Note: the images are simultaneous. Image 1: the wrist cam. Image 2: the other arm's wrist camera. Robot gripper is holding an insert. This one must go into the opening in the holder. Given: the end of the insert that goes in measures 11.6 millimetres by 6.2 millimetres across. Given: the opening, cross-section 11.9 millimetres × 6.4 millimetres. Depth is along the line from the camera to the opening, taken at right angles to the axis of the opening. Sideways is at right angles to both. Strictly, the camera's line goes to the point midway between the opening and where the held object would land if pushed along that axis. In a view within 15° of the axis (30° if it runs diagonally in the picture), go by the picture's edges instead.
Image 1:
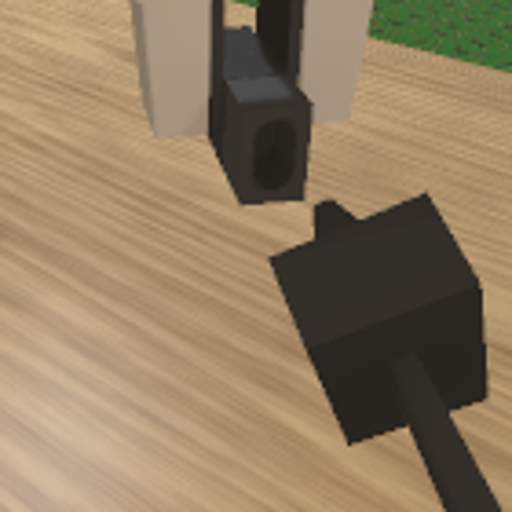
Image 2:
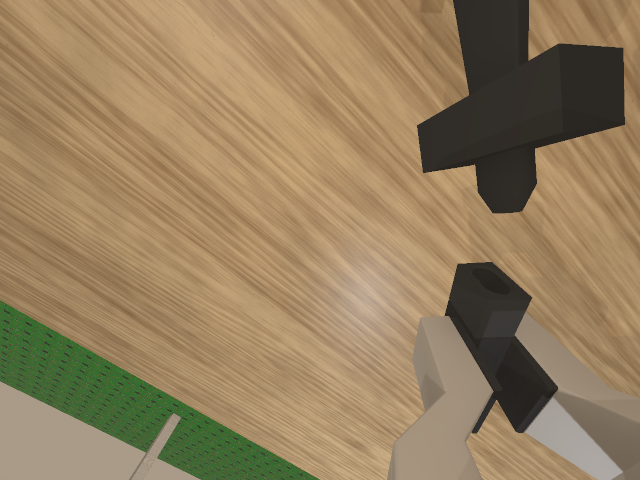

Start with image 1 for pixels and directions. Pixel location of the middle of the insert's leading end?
(325, 213)
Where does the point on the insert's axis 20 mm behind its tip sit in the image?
(383, 331)
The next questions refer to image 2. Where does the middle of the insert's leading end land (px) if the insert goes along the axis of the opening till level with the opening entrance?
(484, 279)
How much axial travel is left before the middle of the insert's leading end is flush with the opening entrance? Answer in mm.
20.5 mm
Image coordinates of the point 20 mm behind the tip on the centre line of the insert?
(499, 125)
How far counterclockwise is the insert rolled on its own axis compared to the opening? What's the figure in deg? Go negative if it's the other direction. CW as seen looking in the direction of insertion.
23
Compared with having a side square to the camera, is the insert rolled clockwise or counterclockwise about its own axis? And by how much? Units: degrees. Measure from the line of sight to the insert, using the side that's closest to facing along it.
clockwise, 33 deg
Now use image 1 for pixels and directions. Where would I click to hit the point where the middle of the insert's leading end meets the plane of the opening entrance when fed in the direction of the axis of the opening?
(287, 154)
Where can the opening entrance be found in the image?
(275, 157)
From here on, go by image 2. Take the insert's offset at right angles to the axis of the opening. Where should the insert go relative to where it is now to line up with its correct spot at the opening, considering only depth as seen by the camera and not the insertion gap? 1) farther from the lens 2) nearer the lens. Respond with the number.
1
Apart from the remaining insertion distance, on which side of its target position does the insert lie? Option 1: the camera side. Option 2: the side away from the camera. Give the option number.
1
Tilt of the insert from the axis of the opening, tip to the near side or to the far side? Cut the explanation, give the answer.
near side
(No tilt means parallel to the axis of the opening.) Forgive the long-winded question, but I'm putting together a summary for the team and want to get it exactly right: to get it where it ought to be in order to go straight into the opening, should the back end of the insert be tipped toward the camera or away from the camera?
Toward
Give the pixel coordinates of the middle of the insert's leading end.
(507, 212)
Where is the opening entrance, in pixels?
(490, 278)
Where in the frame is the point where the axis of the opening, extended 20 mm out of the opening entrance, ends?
(513, 212)
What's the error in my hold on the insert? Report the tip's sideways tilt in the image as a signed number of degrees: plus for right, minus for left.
18°
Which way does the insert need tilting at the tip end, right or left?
Left
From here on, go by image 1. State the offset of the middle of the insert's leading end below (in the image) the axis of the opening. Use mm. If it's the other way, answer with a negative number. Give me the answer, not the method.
-0.6
